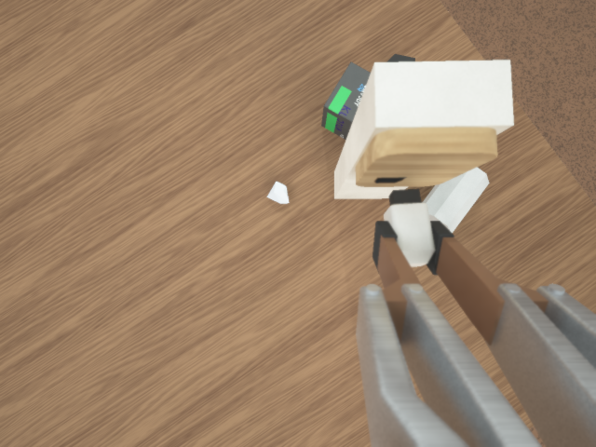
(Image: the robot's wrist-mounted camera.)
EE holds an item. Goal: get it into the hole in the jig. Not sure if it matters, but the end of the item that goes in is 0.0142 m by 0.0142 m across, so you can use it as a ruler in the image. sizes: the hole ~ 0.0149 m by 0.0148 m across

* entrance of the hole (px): (388, 180)
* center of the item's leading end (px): (402, 194)
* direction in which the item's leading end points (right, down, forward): [-0.05, -0.96, 0.28]
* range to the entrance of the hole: 18.3 cm
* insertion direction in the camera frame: [0.00, -1.00, 0.07]
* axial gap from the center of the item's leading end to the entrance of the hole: 7.7 mm
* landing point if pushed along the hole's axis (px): (401, 180)
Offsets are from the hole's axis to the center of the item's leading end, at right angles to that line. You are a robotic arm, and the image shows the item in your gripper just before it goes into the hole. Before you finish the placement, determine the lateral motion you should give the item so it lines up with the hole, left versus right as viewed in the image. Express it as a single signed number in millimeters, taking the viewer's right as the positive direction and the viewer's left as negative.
-7.0 mm
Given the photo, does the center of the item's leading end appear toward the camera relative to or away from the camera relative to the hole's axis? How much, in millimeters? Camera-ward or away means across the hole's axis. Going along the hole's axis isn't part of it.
Can't tell exactly from this view: somewhere between 6.0 mm toward and 6.0 mm away. A closer look or another angle would help.
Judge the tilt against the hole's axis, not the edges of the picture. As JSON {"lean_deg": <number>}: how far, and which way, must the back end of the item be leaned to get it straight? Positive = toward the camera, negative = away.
{"lean_deg": -11}
